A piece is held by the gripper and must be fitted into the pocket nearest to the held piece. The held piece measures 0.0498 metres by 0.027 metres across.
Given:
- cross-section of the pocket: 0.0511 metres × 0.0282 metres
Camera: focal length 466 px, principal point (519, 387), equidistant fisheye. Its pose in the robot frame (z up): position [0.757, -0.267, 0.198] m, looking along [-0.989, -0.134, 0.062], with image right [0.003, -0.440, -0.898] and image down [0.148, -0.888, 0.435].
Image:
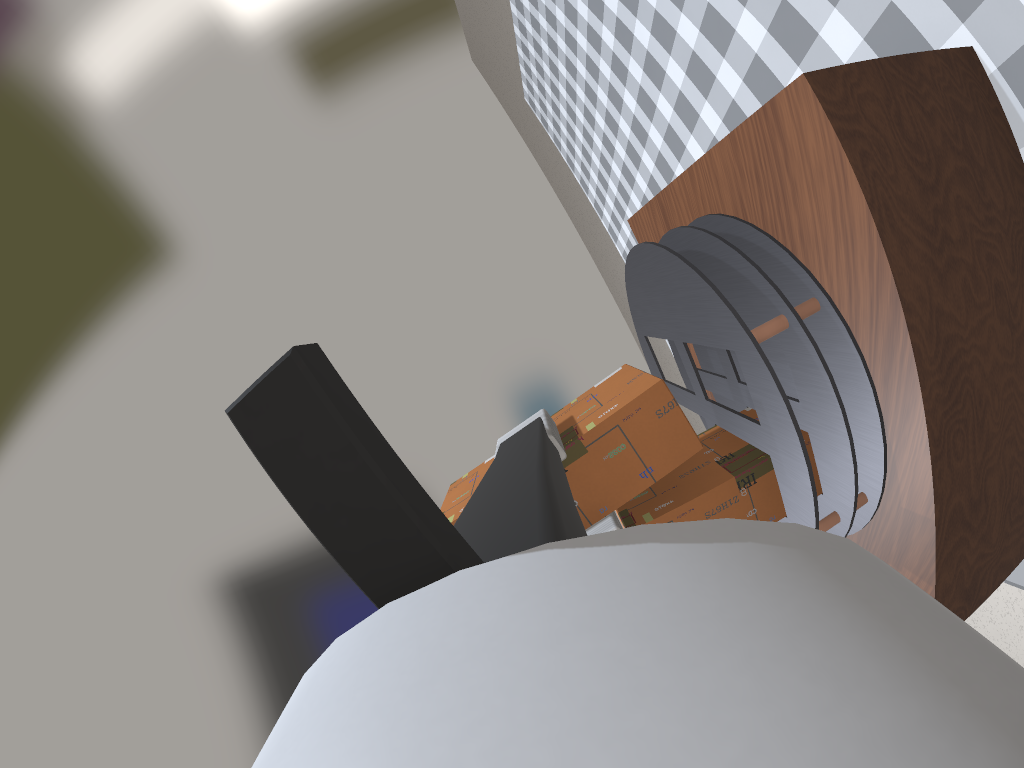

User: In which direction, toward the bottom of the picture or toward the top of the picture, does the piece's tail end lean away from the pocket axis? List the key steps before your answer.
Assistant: Leading end at (661, 400)
30 mm back along its center line: (593, 447)
If it were straight, that would be at (587, 436)
The difference has a component of 12.8 px toward the bottom of the picture
At about 2.77 px/mm, that's 12.8 / 2.77 = 4.6 mm
Its tail end leans asin(4.6 / 30) = 9° that way, so its leading end points toward the top of the picture
=> down
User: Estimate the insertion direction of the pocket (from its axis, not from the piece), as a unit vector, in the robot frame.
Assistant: [0.00, 0.00, -1.00]
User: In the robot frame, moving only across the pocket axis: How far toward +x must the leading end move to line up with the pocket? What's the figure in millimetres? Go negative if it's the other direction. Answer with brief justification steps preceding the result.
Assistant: Move toward the bottom of the picture ≈ 2.8 mm, along [0.30, -0.95, 0.00]
Move away from the viewer ≈ 7.2 mm, along [-0.95, -0.30, 0.00]
x: 2.8 × 0.3 + 7.2 × -0.95 = -6.0 mm
=> -6.0
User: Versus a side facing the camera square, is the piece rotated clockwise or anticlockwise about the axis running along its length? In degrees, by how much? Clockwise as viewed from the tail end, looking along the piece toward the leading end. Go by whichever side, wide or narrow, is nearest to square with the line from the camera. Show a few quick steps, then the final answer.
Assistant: Across its leading end, its midline runs from (642, 370) to (678, 428)
Square to the camera, that would run from (640, 371) to (681, 429)
So it's rolled about 18° clockwise
=> 18 degrees clockwise
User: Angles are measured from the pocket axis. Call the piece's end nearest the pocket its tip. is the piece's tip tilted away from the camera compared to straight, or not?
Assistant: no
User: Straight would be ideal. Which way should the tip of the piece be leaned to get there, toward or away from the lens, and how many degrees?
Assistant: Away from the lens, 3°
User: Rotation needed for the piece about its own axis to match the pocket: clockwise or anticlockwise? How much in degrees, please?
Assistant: 0 degrees
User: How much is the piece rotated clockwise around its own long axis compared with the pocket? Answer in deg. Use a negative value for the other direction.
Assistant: 0
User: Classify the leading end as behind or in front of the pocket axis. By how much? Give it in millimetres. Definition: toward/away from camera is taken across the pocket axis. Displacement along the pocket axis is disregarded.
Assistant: 7.2 mm in front
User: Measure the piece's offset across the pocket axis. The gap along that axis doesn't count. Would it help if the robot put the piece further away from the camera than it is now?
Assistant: Yes
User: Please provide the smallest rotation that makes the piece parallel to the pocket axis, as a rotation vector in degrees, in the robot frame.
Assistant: [-9, 0, 0]
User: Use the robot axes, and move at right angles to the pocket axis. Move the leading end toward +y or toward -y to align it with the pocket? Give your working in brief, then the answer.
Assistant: Move toward the bottom of the picture ≈ 2.8 mm, along [0.30, -0.95, 0.00]
Move away from the viewer ≈ 7.2 mm, along [-0.95, -0.30, 0.00]
y: 2.8 × -0.95 + 7.2 × -0.3 = -4.8 mm
=> -y
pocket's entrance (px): (718, 379)
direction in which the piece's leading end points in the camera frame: [0.82, -0.57, -0.08]
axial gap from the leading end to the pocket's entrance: 25.6 mm
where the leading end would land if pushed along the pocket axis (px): (720, 369)
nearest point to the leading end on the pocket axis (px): (661, 408)
